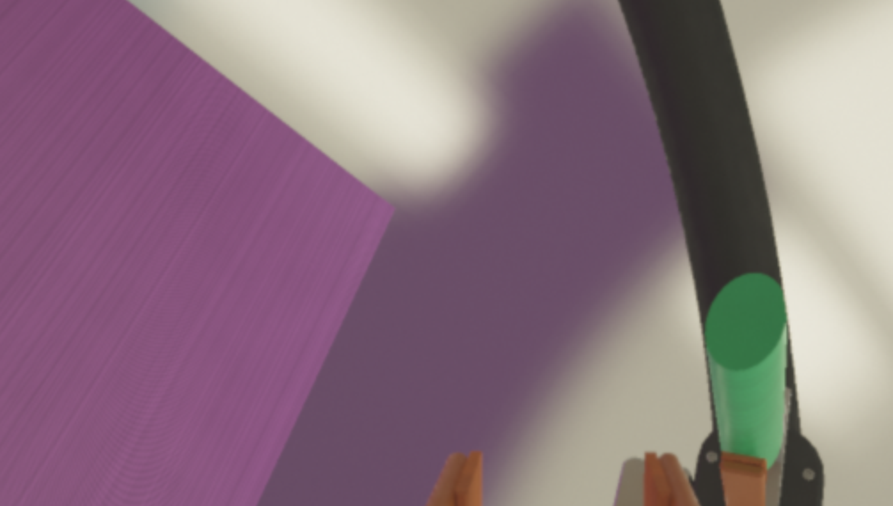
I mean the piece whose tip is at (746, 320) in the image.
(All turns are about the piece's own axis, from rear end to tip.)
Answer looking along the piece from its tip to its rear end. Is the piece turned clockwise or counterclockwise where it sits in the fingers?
clockwise
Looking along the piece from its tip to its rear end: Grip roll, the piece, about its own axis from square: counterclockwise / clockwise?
clockwise
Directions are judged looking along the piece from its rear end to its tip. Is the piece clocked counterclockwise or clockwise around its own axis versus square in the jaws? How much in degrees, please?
10° counterclockwise
